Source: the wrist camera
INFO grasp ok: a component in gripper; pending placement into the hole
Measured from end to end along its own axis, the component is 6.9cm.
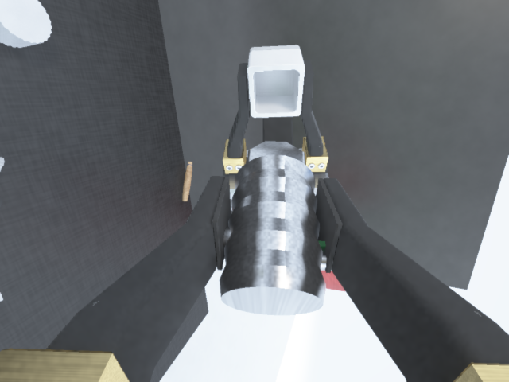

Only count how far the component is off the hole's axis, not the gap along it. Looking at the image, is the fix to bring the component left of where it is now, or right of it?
The fix is to bring it right.
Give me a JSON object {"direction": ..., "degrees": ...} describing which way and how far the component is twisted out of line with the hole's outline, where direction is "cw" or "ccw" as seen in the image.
{"direction": "cw", "degrees": 2.9}
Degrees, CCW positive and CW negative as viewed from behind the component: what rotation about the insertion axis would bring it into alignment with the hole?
2.9°
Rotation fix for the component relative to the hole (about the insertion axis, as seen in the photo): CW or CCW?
CCW
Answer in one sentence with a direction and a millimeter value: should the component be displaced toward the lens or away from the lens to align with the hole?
It should be displaced 2.4 mm toward the lens.
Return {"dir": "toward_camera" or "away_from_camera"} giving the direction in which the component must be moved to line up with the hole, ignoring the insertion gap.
{"dir": "toward_camera"}
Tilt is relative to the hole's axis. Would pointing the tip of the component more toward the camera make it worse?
Yes
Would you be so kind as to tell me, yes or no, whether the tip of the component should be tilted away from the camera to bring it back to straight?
Yes
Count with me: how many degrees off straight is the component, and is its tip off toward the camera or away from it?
3.9 degrees, toward the camera.
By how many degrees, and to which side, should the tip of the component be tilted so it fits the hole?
2.6° to the left
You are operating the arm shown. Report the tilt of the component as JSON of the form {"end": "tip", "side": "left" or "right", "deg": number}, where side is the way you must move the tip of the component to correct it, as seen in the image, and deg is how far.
{"end": "tip", "side": "left", "deg": 2.6}
